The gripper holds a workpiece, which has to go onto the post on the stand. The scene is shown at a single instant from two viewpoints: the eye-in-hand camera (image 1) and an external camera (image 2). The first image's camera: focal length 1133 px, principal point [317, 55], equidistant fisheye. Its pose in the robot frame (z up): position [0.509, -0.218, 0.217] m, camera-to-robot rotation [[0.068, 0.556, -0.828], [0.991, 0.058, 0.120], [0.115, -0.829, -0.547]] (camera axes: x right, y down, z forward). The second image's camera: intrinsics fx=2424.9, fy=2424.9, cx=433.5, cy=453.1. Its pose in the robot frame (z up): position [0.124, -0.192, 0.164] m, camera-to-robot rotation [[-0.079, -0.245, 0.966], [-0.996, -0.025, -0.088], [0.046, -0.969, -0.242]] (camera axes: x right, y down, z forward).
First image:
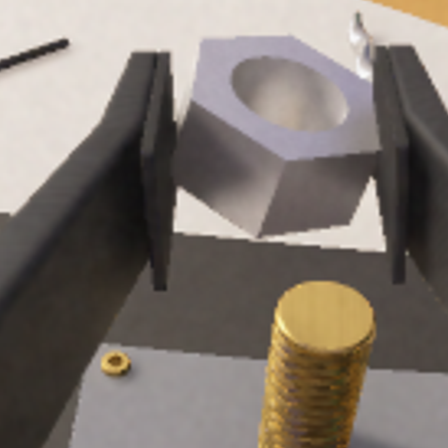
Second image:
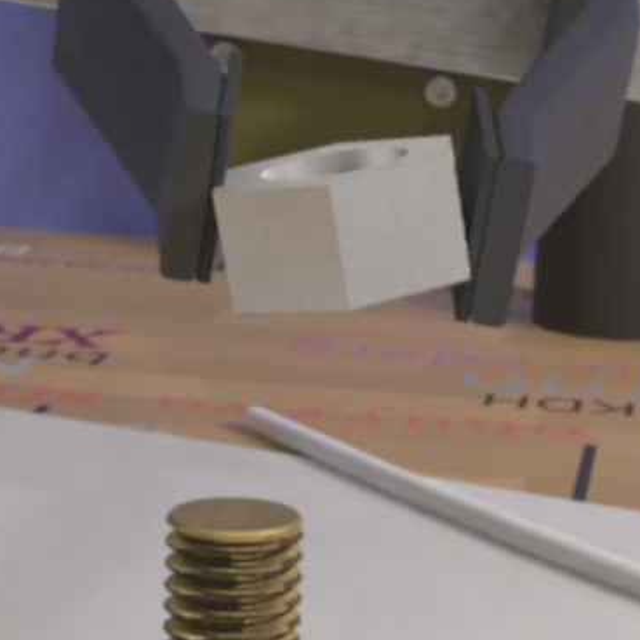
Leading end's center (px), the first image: [260, 170]
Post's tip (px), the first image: [326, 314]
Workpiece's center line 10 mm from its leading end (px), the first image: [281, 113]
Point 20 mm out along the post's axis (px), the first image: [343, 218]
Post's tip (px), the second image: [235, 513]
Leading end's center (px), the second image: [354, 284]
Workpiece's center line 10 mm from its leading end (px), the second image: [339, 195]
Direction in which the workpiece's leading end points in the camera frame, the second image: [0.15, 0.95, 0.27]
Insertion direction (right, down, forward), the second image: [-0.05, 0.97, 0.24]
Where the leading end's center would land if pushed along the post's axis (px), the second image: [345, 520]
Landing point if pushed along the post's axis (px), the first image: [245, 304]
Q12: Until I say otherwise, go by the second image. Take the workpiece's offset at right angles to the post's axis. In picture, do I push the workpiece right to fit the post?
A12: No
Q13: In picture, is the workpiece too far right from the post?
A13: Yes
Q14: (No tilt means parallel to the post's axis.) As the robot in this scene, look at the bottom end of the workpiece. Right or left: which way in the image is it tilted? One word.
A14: right
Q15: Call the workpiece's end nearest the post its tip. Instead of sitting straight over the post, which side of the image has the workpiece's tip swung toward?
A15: Right
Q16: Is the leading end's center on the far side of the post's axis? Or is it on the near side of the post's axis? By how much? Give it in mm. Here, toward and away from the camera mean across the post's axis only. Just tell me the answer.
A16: 1.1 mm to the near side
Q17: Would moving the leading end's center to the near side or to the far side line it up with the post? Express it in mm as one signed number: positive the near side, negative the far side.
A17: -1.1
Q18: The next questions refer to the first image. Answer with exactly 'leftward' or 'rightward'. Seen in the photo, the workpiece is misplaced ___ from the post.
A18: leftward
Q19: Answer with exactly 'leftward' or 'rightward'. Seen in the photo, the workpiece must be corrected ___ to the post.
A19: rightward
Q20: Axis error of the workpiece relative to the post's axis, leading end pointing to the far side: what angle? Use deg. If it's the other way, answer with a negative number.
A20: -2
